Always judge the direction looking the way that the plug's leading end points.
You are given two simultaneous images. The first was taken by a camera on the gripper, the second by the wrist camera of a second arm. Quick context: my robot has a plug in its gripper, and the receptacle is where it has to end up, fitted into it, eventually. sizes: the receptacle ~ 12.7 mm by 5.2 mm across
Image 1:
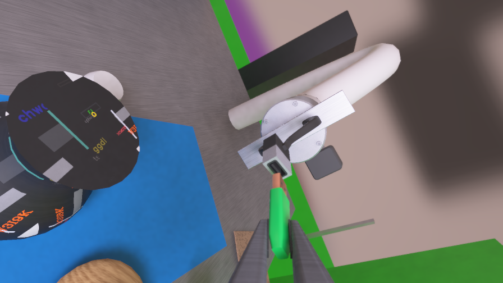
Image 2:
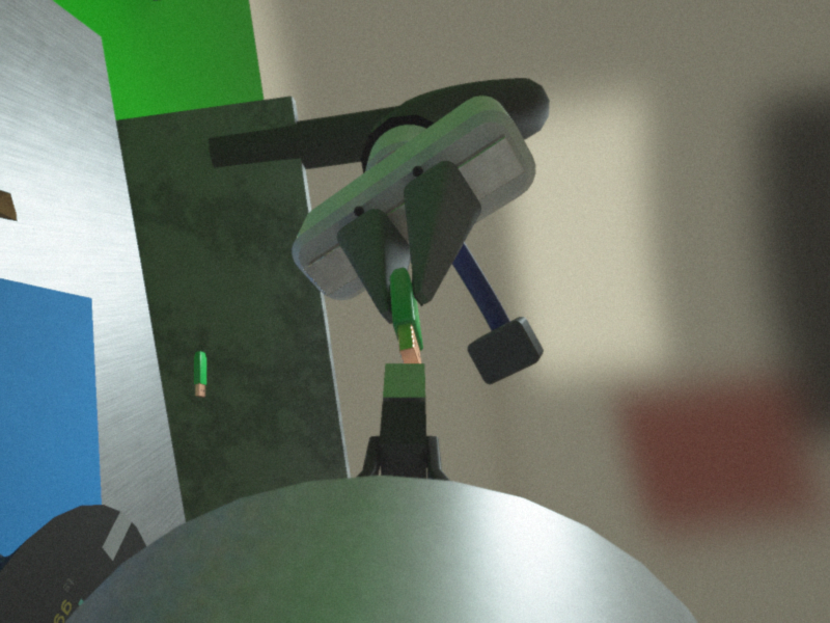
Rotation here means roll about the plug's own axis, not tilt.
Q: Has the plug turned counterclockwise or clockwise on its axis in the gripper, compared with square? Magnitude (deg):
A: Counterclockwise, 21 deg
